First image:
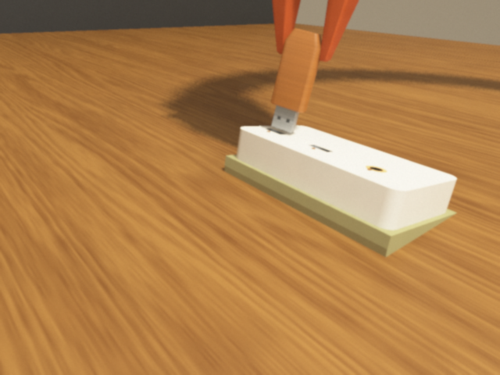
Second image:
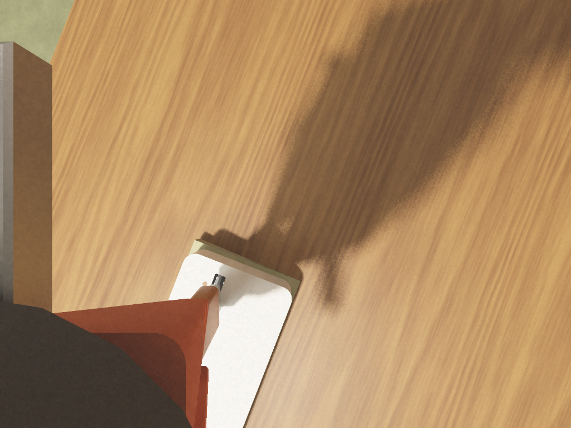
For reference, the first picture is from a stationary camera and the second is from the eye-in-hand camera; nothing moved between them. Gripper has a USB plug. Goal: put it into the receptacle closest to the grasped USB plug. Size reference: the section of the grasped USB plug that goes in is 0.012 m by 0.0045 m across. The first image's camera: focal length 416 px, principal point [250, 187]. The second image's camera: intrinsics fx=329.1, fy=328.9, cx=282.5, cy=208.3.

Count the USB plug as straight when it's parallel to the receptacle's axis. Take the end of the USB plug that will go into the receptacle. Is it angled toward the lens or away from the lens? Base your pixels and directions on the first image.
Away from the lens

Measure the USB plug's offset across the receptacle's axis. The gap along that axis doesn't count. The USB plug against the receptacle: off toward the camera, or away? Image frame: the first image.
toward the camera

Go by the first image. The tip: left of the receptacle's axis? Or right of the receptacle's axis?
Right

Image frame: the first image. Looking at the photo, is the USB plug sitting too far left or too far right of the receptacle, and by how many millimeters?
Too far right, 3.4 mm

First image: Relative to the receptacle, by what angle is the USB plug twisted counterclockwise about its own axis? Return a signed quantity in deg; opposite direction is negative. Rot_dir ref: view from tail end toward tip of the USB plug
21

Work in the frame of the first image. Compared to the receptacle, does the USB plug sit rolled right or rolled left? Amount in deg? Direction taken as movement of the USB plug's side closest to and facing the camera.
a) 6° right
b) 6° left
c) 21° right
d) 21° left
c

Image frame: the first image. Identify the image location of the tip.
[282, 129]

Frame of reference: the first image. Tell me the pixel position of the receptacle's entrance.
[275, 131]

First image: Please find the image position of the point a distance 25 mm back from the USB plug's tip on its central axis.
[294, 82]

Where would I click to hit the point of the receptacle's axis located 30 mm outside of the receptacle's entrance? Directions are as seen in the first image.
[285, 75]

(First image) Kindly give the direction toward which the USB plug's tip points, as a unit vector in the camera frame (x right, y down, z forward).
[-0.21, 0.90, 0.39]

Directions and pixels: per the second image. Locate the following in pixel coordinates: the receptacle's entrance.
[215, 288]

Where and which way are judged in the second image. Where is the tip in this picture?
[215, 297]

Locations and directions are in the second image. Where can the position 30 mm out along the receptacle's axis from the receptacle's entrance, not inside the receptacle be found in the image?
[199, 307]

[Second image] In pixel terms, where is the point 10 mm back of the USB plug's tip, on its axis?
[210, 305]

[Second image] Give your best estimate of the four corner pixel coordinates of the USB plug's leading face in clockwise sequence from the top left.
[210, 284], [220, 284], [220, 310], [211, 310]

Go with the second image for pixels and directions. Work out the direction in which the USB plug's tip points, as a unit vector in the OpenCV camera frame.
[0.03, -0.09, 1.00]

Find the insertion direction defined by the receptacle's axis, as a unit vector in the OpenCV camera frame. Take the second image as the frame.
[0.00, 0.00, 1.00]

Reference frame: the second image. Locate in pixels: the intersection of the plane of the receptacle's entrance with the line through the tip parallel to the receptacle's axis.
[216, 295]

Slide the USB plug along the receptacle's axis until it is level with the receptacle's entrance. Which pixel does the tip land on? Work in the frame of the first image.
[281, 133]

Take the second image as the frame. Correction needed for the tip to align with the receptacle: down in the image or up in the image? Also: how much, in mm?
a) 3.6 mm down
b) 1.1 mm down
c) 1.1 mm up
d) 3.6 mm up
d

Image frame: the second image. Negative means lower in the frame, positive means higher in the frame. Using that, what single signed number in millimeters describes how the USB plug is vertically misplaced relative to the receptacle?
-3.6 mm
